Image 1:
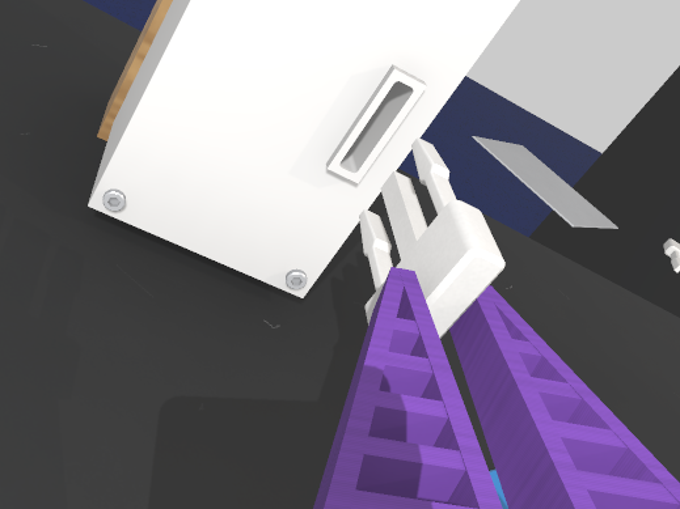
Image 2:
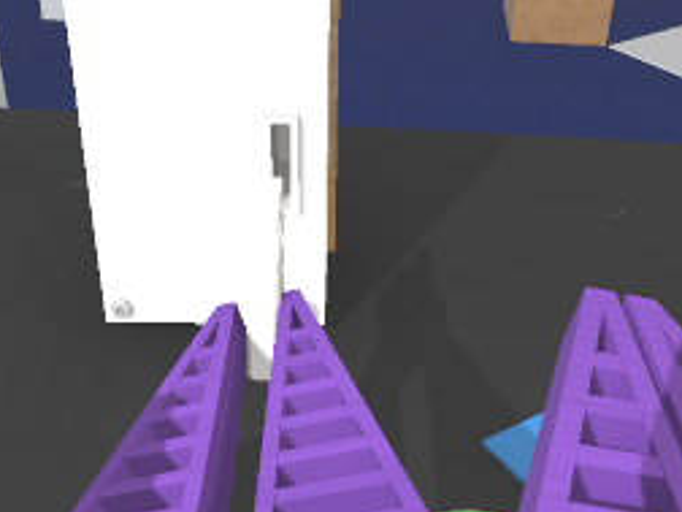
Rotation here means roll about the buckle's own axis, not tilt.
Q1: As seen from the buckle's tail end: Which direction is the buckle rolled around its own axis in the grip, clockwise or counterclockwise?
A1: Clockwise
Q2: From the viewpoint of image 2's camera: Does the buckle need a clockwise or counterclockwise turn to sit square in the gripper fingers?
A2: Counterclockwise
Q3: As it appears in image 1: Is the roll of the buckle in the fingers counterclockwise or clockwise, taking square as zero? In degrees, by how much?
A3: 15 deg clockwise
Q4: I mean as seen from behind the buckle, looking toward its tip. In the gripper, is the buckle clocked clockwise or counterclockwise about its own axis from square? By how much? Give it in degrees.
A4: 15 deg clockwise
